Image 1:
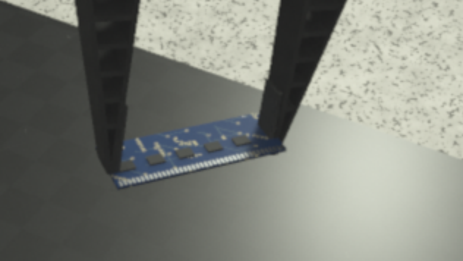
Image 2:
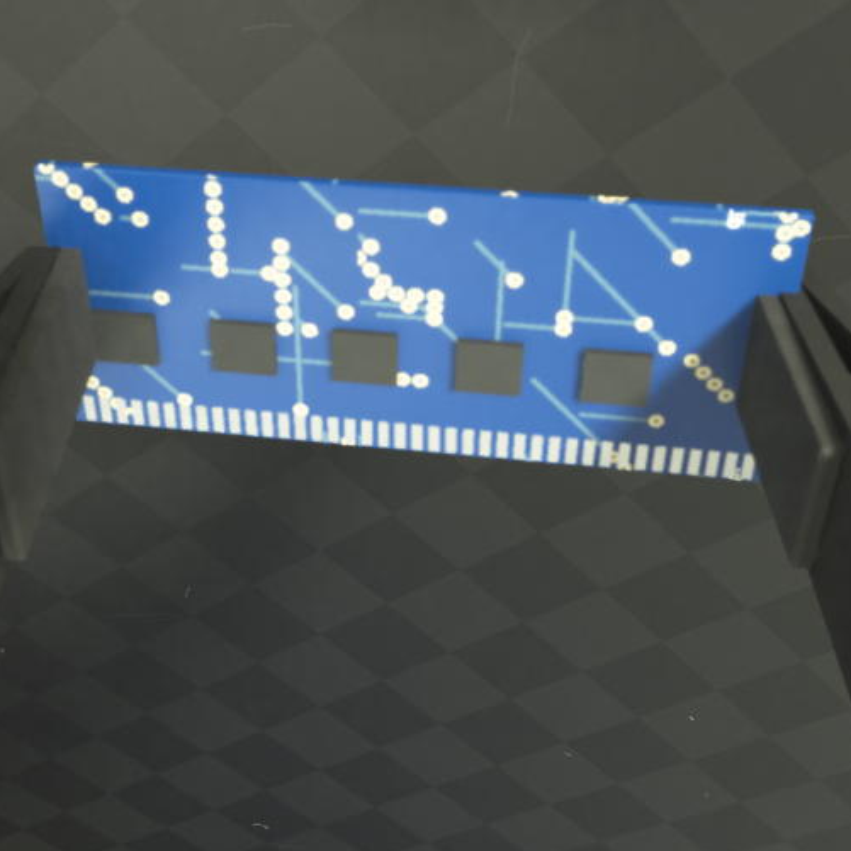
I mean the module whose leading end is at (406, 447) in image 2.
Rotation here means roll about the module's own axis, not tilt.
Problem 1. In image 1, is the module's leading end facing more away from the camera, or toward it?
toward
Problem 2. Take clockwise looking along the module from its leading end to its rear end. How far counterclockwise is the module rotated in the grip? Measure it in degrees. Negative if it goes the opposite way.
7
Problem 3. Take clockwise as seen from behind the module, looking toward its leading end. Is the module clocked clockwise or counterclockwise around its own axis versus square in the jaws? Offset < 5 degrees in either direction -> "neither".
clockwise
